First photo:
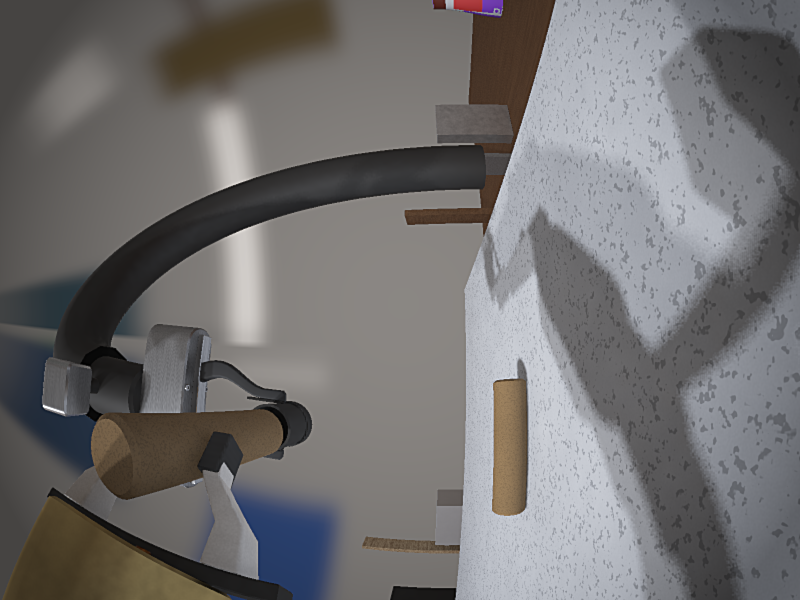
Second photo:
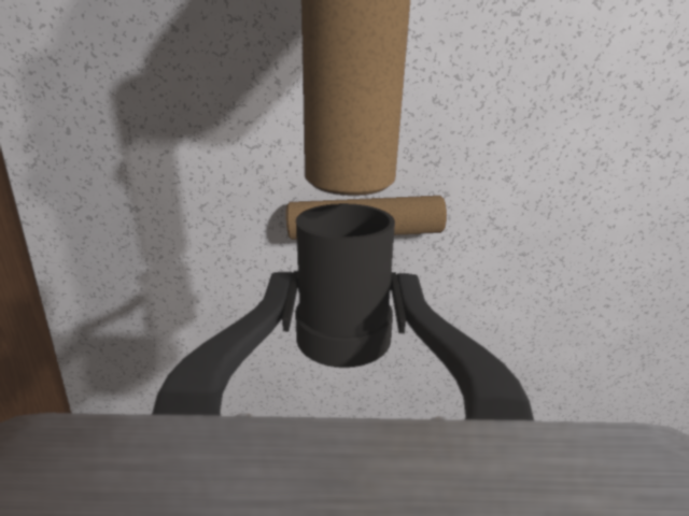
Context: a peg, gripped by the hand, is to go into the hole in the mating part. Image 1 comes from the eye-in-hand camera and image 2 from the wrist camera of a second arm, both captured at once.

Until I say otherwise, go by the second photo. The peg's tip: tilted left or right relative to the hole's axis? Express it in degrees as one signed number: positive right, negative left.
-1
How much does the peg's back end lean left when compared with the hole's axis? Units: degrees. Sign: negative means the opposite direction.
-1
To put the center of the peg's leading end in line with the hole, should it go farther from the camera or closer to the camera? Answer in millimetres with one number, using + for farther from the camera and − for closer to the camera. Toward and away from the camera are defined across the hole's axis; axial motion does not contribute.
-2
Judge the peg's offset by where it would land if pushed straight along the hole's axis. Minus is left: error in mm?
1 mm
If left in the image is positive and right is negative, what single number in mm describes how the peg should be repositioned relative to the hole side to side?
+1 mm
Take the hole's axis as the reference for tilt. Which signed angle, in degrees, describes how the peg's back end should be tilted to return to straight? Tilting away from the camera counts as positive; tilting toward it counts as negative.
+3°
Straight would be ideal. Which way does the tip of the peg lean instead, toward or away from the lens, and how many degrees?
Away from the lens, 3°
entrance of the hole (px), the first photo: (267, 427)
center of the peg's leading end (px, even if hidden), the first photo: (263, 431)
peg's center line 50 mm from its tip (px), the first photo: (217, 441)
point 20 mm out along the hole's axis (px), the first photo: (254, 430)
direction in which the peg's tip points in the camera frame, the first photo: [0.05, 0.27, 0.96]
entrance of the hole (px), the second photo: (345, 219)
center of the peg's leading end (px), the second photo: (349, 182)
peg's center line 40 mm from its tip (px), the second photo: (354, 39)
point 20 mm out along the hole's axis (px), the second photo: (346, 156)
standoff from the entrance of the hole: 12 mm
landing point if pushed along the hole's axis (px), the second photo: (349, 217)
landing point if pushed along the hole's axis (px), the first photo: (270, 430)
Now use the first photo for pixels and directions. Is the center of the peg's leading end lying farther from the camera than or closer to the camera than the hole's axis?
closer
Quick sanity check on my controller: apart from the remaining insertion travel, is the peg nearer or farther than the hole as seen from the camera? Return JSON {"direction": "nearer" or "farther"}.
{"direction": "nearer"}
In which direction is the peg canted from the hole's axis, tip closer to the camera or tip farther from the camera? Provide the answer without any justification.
closer
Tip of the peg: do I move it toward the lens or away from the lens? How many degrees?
Away from the lens, 3°
